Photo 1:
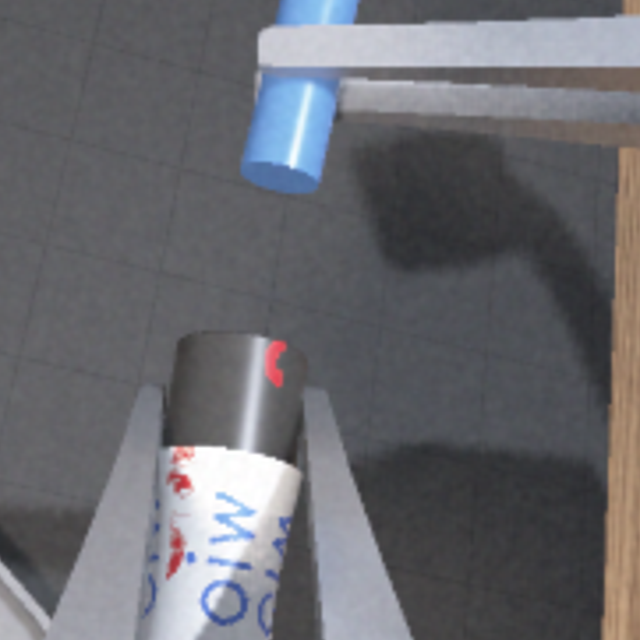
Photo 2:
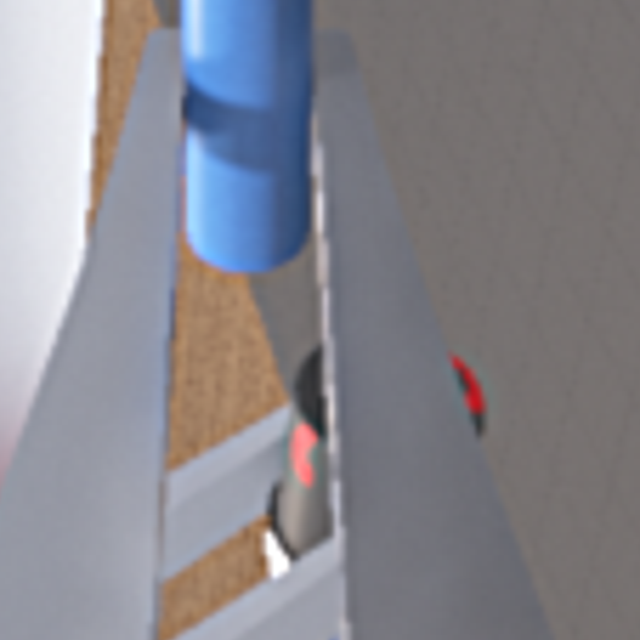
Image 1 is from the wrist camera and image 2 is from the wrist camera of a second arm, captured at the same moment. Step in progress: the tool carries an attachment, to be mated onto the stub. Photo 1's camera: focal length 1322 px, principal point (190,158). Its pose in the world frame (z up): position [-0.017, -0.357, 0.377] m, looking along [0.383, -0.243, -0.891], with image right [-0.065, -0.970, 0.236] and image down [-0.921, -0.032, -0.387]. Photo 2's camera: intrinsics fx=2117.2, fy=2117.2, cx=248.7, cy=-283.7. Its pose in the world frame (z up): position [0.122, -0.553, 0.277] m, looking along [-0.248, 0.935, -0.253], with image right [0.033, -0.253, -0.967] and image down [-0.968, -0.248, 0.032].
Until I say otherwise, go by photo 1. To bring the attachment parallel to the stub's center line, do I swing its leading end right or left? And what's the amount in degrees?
Right, 5°

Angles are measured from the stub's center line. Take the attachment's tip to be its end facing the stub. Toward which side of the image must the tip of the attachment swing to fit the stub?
Right

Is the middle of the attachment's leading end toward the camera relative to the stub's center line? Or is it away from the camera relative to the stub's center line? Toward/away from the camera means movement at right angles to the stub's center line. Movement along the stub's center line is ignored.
Away

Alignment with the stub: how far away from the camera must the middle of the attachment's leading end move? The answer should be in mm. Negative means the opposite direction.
-12

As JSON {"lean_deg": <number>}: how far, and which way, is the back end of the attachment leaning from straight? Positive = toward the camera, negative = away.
{"lean_deg": 5}

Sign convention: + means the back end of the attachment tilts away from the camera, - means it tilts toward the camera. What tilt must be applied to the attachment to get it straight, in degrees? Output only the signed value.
+5
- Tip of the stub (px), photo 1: (279,177)
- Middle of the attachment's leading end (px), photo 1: (242,351)
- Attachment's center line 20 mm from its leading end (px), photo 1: (220,513)
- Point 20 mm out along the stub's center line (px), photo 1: (243,335)
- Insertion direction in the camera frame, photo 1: [0.23, -0.91, 0.34]
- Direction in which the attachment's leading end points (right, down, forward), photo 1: [0.14, -0.90, 0.42]
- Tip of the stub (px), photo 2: (249,227)
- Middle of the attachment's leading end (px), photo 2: (389,394)
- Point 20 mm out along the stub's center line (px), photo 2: (249,400)
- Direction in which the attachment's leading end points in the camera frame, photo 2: [0.08, -0.89, -0.44]
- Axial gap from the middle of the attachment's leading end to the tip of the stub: 19 mm
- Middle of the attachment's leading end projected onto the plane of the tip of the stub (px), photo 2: (397,227)
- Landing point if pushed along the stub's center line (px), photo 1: (274,208)

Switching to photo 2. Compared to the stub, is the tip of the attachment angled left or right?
Right.
